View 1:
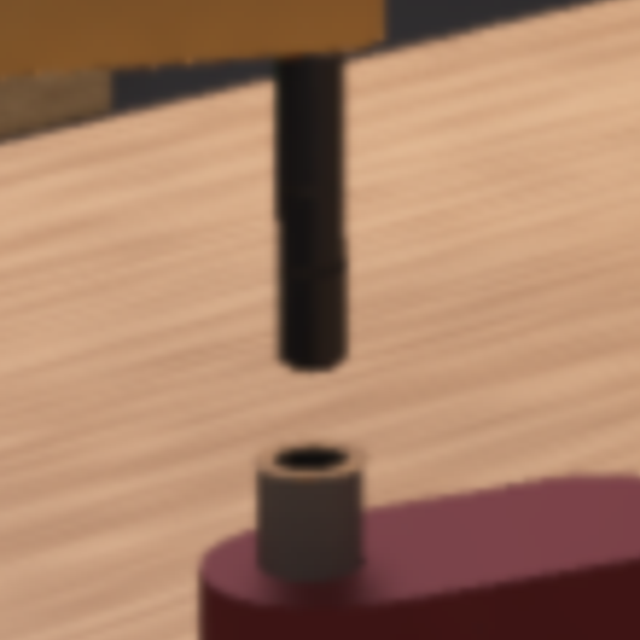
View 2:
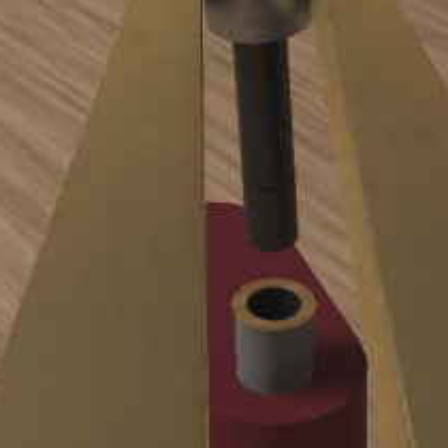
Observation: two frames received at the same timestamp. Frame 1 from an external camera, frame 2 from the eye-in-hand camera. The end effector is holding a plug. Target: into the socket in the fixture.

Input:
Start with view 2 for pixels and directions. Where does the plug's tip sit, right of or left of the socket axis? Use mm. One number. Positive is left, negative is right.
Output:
0

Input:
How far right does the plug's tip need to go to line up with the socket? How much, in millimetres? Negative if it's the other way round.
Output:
0

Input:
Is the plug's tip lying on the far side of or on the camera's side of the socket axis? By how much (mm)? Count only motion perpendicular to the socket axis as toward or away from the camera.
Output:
0 mm

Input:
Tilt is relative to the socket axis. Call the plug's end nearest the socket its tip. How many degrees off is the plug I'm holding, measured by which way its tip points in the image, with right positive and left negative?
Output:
2°

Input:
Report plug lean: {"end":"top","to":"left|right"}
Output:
{"end":"top","to":"left"}

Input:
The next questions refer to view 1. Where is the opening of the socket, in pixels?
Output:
[311, 459]

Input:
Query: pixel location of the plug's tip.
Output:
[312, 366]

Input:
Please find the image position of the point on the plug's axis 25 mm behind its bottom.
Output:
[309, 94]

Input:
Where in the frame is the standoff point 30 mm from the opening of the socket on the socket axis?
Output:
[310, 137]

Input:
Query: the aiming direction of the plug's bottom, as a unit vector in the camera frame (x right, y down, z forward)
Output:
[-0.02, 0.99, 0.16]

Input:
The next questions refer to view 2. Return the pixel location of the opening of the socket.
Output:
[273, 304]

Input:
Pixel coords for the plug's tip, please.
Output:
[272, 242]

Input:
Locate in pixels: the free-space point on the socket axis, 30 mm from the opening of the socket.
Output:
[270, 86]

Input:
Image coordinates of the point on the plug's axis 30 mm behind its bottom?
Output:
[258, 18]

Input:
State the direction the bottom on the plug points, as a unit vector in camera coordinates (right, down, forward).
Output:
[0.07, 0.93, 0.35]

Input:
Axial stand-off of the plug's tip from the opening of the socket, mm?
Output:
9 mm

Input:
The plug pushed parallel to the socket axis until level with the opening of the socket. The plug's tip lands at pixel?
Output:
[273, 303]

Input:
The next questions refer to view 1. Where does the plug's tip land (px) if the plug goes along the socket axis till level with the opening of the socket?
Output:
[312, 459]
